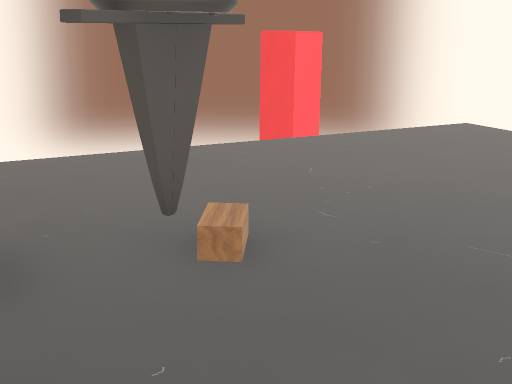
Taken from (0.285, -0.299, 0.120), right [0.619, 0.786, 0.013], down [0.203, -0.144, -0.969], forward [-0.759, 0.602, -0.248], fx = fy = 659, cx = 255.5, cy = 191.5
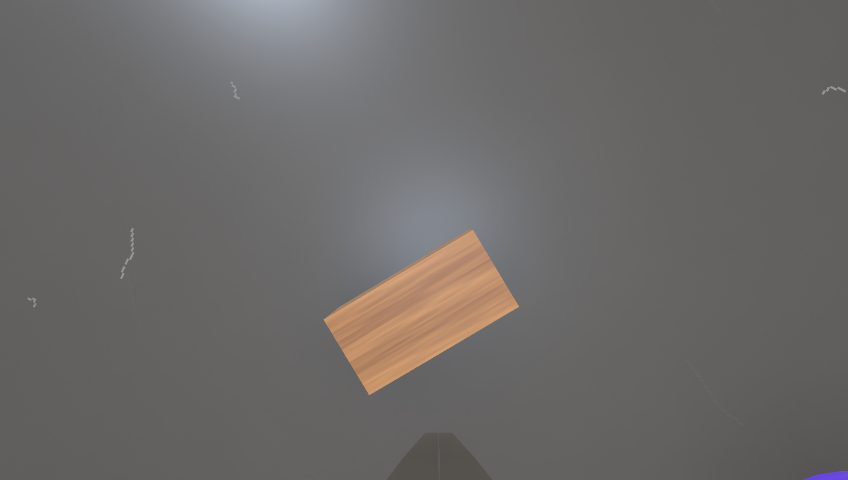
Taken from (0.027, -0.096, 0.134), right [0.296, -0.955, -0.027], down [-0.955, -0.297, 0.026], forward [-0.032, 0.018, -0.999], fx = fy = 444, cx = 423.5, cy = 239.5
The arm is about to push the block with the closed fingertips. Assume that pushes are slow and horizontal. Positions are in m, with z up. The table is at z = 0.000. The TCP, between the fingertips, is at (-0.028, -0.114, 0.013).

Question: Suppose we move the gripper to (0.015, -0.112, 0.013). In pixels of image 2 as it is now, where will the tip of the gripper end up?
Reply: (480, 286)

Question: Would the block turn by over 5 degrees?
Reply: Yes

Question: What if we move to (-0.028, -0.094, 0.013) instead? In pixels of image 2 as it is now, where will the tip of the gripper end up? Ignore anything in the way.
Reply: (369, 416)

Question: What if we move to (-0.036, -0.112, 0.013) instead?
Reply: (423, 461)
